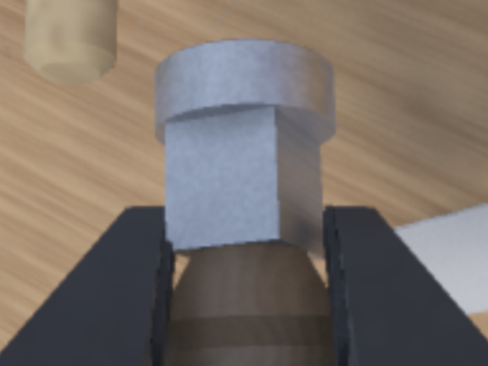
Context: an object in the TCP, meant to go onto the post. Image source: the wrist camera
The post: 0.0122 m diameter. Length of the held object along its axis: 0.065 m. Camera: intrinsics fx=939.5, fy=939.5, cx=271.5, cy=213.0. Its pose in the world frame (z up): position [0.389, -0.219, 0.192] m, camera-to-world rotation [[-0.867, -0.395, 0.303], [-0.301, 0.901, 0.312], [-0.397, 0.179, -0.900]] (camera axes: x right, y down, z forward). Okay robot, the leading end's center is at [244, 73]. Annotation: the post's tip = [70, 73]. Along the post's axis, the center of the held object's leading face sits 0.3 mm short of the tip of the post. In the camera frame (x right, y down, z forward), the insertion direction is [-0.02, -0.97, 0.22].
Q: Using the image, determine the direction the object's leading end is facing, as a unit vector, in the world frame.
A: [0.48, -0.80, -0.36]
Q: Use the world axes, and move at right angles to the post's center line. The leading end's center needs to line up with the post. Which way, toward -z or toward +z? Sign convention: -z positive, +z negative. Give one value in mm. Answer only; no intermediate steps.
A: -9.6
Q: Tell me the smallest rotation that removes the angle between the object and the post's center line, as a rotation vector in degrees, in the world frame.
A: [0, 1, -1]
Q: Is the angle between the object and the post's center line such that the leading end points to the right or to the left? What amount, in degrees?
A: 1° left
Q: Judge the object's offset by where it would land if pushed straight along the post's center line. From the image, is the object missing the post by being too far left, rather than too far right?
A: No
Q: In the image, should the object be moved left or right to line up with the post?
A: Left
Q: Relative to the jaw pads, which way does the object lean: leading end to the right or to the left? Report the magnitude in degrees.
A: 2° left
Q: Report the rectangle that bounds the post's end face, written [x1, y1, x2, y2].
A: [39, 61, 100, 84]
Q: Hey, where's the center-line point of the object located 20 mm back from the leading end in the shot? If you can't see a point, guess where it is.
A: [248, 218]
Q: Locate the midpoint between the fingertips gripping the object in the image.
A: [250, 219]
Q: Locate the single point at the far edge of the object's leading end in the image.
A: [236, 103]
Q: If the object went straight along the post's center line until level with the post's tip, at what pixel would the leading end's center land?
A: [244, 71]
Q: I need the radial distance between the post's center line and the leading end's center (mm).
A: 23.5
